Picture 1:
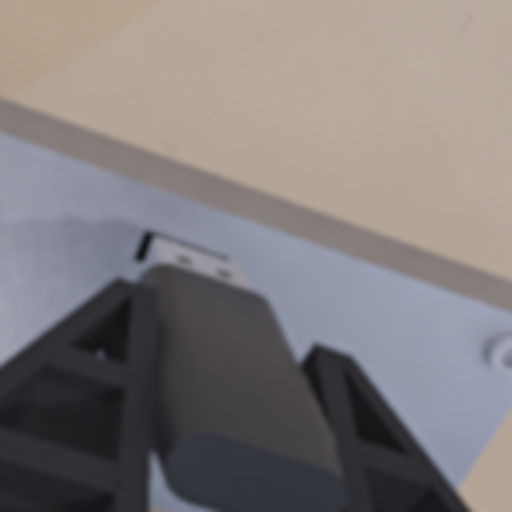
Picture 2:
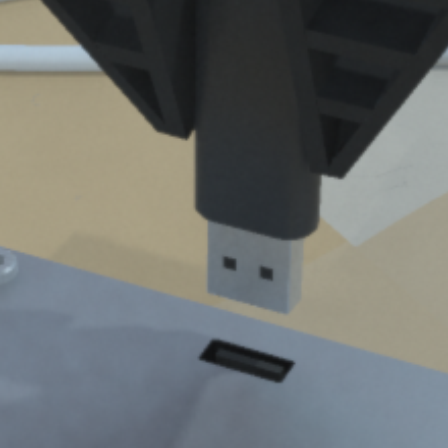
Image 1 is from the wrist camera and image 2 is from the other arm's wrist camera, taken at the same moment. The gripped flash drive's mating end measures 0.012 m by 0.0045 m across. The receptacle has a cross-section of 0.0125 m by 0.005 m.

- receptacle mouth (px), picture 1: [181, 259]
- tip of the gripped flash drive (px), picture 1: [192, 265]
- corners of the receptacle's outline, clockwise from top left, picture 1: [145, 229], [230, 258], [216, 288], [132, 260]
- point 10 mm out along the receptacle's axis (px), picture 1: [185, 295]
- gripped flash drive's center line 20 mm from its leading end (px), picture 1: [212, 335]
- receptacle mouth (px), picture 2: [246, 360]
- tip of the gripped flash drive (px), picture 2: [253, 296]
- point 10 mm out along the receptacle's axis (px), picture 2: [245, 302]
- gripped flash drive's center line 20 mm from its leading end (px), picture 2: [258, 163]
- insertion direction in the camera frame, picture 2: [-0.06, 0.77, 0.64]
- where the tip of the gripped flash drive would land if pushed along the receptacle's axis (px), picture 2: [254, 344]
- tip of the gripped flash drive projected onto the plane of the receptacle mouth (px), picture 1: [188, 237]
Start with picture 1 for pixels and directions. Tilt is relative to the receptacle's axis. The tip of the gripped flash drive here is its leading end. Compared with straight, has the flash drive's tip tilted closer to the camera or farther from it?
Farther from the camera.
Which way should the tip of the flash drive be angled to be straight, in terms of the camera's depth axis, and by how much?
Toward the camera, 5.9°
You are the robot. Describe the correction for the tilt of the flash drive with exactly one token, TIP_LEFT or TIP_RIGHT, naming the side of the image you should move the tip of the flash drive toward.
TIP_RIGHT
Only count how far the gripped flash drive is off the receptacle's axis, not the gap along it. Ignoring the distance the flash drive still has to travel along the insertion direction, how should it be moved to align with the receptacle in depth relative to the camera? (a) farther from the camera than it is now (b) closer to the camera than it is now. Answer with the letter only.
a
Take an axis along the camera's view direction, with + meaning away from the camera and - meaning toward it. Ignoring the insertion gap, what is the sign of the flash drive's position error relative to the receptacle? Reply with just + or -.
-
